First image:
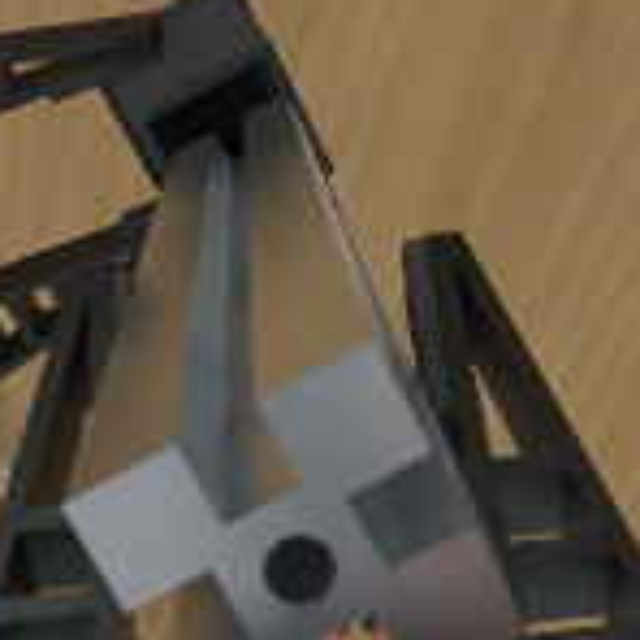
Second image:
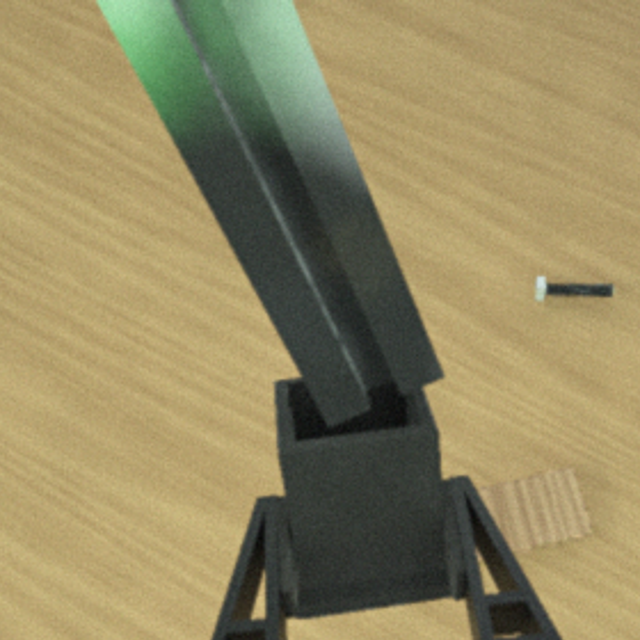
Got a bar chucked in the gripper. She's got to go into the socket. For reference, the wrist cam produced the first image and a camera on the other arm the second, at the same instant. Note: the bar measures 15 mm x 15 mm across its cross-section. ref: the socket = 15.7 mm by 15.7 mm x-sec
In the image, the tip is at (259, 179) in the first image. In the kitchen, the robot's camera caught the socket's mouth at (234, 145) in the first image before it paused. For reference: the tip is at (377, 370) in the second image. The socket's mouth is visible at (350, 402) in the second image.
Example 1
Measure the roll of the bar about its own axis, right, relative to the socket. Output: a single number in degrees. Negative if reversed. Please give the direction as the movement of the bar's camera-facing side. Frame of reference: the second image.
1

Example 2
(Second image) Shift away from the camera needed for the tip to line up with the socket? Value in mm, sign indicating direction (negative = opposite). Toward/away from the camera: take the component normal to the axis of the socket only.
-0.8

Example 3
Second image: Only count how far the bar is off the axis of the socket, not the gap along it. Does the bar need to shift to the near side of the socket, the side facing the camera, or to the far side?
near

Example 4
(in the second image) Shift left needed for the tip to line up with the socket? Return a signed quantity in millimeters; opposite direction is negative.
3.7

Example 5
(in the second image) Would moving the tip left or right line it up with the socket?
Left

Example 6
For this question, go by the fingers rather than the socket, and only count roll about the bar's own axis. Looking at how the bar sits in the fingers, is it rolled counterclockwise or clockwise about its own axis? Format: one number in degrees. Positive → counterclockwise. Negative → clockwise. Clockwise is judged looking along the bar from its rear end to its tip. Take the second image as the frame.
22

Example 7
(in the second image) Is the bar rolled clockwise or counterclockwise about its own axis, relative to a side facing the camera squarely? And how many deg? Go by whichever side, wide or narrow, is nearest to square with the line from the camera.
Clockwise, 4 degrees

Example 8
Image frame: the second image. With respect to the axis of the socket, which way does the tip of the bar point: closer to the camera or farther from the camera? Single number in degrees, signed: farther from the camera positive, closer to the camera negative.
6

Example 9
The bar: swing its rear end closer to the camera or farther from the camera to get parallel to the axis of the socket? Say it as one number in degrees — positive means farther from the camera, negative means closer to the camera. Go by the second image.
6
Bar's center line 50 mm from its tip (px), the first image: (266, 250)
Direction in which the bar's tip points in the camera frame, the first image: [-0.06, -0.25, 0.97]
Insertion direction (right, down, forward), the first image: [-0.27, -0.46, 0.85]
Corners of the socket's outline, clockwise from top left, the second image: (286, 383), (403, 368), (422, 424), (291, 442)
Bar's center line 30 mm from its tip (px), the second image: (267, 137)
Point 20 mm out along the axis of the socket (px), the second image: (331, 244)
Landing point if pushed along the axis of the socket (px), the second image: (379, 396)
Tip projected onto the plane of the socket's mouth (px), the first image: (252, 169)
